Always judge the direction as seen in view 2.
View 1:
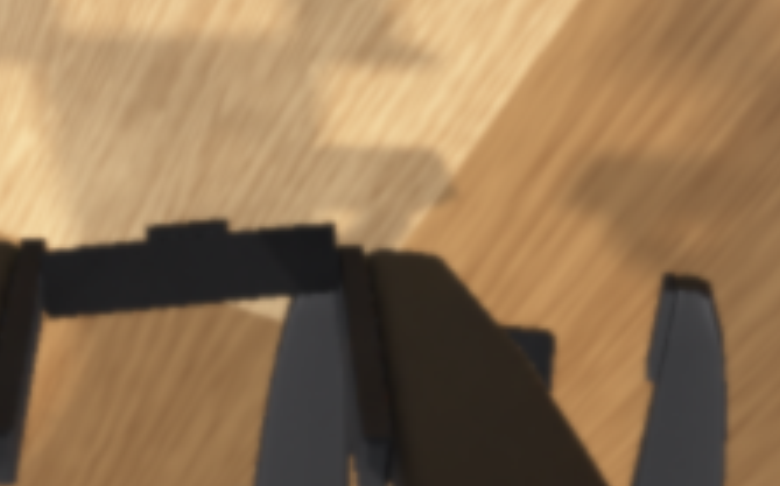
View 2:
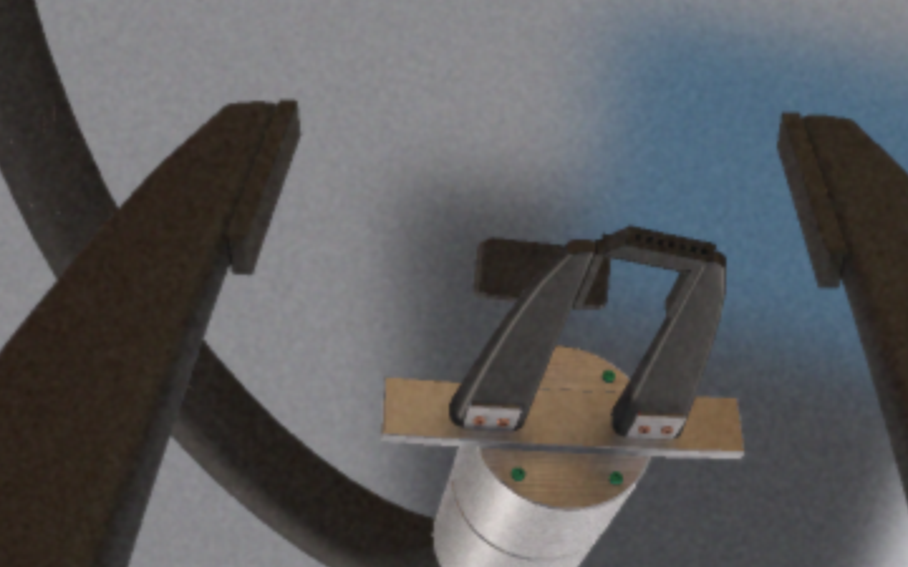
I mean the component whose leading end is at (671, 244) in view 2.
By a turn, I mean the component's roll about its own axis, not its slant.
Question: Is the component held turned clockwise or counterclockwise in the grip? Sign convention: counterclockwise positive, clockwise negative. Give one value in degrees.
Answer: -7
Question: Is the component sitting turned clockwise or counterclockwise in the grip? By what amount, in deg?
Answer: clockwise, 7°
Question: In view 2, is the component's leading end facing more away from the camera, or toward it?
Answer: toward
